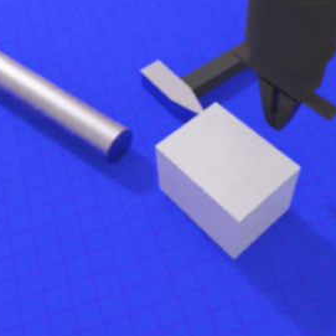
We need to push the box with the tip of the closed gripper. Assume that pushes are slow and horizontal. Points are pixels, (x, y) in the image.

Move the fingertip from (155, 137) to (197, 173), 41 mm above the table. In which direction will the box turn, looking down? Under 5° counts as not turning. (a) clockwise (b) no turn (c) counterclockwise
c
